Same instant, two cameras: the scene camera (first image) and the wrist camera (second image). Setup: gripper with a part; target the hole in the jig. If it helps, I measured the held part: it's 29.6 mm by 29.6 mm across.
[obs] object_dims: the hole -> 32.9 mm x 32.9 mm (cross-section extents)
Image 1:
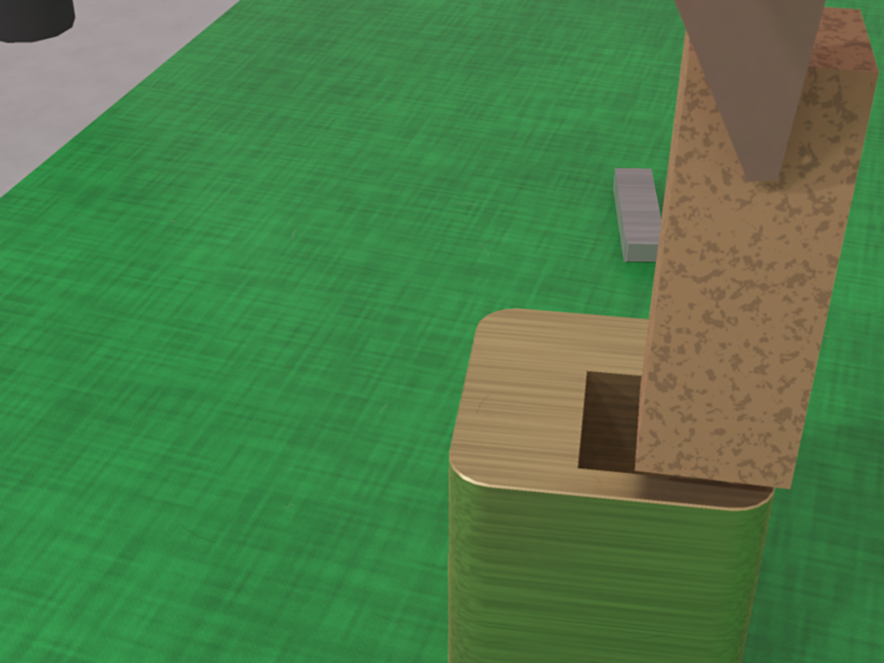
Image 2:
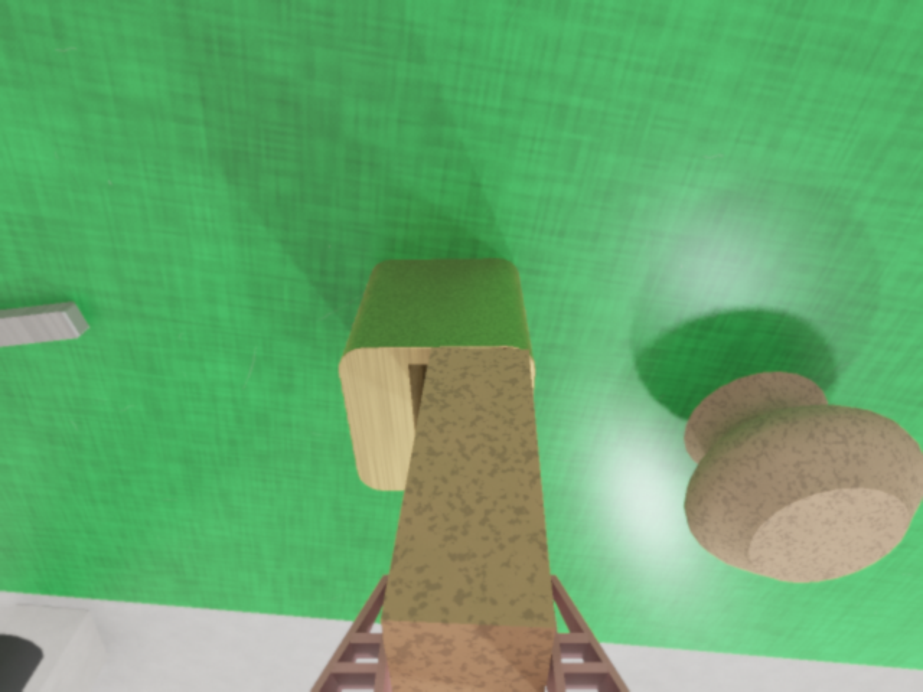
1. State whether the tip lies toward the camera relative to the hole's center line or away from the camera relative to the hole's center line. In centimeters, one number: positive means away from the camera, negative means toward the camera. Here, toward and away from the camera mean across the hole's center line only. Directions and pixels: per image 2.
-0.99

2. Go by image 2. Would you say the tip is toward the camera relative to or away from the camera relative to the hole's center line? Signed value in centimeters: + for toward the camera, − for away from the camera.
0.99

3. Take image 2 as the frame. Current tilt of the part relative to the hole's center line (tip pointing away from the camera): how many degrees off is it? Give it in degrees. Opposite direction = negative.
1

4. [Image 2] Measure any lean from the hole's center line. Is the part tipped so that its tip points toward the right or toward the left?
Its tip points toward the right.

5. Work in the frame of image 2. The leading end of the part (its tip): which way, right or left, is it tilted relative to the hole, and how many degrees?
Right, 2°
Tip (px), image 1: x=711, y=433
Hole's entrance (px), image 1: x=661, y=424
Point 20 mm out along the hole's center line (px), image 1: x=670, y=346
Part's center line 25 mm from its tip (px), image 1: x=728, y=330
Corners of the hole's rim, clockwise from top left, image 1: x=586, y=370, x=738, y=384, x=744, y=484, x=577, y=468
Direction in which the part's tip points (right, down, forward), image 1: [-0.02, 0.84, 0.54]
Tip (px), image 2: x=479, y=387
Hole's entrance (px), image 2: x=461, y=403
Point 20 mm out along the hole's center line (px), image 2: x=460, y=446
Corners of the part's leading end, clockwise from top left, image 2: x=431, y=347, x=528, y=349, x=523, y=423, x=434, y=421
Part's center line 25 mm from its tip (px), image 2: x=476, y=442
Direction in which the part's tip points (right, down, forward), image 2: [0.04, -0.54, 0.84]
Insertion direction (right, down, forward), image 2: [0.00, -0.55, 0.83]
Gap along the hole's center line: 0.37 cm
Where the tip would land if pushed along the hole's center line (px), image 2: x=479, y=380
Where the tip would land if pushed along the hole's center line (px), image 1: x=709, y=447
